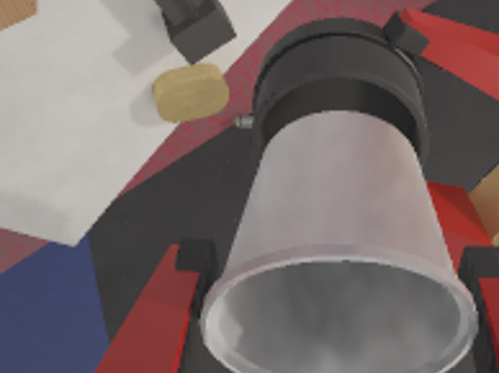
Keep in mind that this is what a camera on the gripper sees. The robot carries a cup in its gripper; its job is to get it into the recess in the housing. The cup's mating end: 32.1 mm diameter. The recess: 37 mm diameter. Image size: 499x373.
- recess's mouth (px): (339, 149)
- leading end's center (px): (339, 174)
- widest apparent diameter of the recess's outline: 163 px
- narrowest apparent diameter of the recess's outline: 132 px
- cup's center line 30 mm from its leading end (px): (339, 295)
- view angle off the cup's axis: 43 deg
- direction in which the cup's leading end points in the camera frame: [0.01, -0.60, 0.80]
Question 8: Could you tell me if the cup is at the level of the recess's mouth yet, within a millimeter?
no
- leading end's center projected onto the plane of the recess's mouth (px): (339, 137)
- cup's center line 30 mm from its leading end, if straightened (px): (339, 286)
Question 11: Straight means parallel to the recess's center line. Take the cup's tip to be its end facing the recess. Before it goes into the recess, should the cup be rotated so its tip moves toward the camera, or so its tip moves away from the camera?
It should be rotated so its tip moves away from the camera.
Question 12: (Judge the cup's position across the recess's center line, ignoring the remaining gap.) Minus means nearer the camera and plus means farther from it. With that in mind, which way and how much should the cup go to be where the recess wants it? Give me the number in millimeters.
+3.2 mm
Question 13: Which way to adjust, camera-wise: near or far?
Far.
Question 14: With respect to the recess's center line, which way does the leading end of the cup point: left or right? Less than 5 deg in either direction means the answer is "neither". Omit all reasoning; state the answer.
neither
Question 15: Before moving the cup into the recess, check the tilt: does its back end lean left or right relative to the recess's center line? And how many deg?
0 deg
